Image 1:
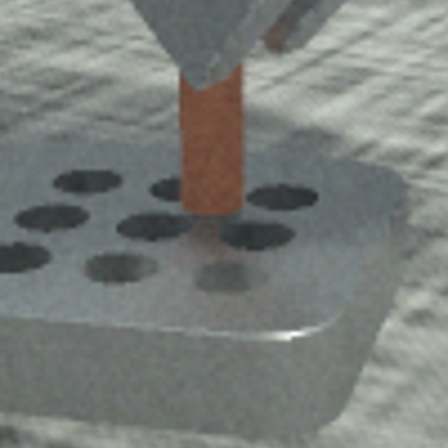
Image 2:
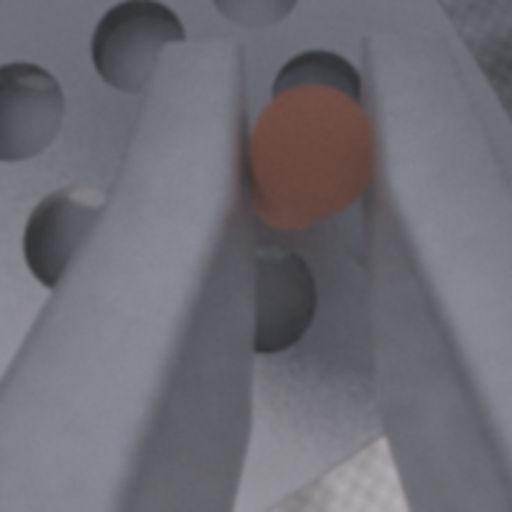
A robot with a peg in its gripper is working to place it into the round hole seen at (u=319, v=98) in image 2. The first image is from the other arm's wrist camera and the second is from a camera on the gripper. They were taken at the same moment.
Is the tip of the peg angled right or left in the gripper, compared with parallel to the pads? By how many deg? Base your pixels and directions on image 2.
Left, 3°
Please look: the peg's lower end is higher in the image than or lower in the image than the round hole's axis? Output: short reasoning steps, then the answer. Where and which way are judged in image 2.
Tip at (289, 185), round hole at (319, 98)
Gap along the axis ≈ 1.2 mm
Pushed straight in, it lands at (289, 186)
Its miss has a component of 88.4 px toward the bottom of the picture
Scale that way ≈ 9.31 px/mm
Offset = 88.4 / 9.31 = 9.5 mm
=> Lower
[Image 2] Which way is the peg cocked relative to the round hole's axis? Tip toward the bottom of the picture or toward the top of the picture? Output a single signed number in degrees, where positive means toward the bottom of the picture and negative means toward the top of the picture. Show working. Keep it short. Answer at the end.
Tip at (289, 185)
30 mm back along its center line: (303, 164)
If it were straight, that would be at (303, 164)
The difference has a component of 0.0 px toward the top of the picture
At about 12.5 px/mm, that's 0.0 / 12.5 = 0.0 mm
Its upper end leans asin(0.0 / 30) = 0° that way
=> 0
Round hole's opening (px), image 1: (184, 189)
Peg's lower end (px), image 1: (213, 203)
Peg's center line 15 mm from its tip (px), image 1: (212, 105)
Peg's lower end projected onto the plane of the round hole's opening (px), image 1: (213, 211)
